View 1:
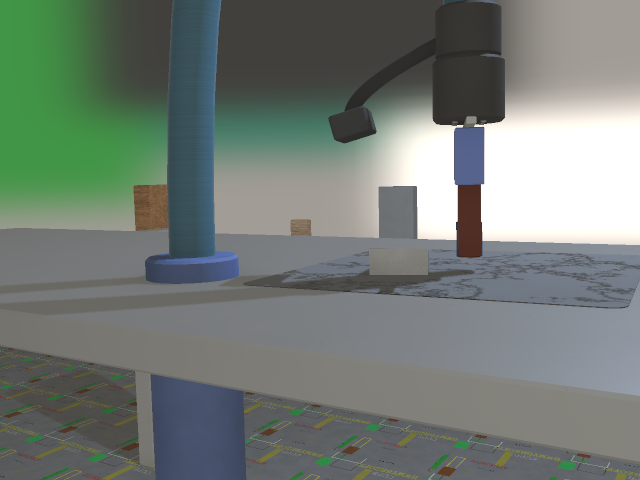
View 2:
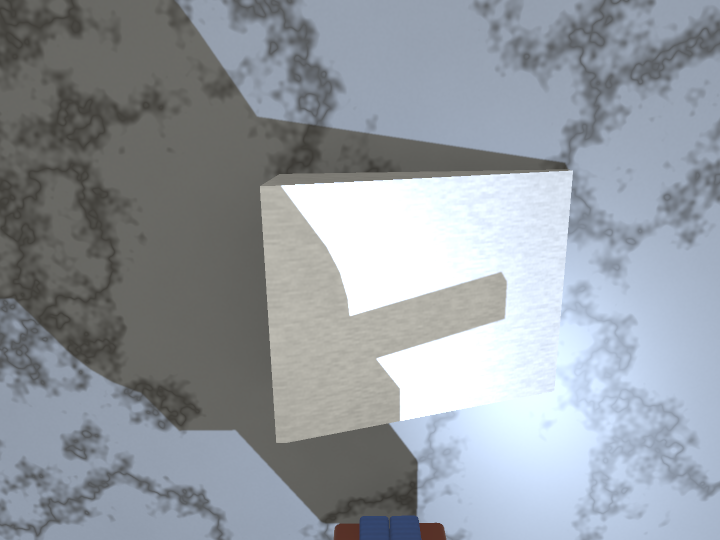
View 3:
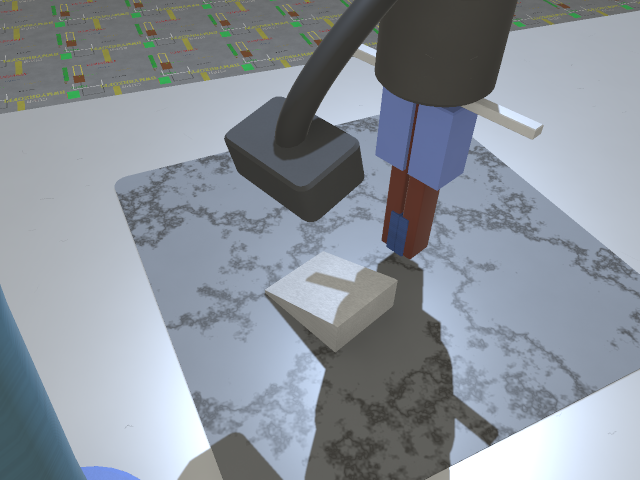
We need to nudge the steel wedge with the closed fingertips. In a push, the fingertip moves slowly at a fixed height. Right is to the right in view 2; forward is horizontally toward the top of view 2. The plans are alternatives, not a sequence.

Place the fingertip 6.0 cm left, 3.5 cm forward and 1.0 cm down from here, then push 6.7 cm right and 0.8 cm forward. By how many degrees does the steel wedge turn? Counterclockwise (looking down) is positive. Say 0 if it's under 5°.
46

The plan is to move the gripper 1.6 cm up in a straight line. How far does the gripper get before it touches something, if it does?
All the way

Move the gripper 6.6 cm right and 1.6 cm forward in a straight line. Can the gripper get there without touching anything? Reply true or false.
true

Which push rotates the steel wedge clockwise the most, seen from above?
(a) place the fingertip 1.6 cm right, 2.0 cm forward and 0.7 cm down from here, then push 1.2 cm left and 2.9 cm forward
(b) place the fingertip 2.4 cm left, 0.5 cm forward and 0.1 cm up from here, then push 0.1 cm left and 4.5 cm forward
(b)

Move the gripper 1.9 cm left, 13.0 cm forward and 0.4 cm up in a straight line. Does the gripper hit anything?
Yes
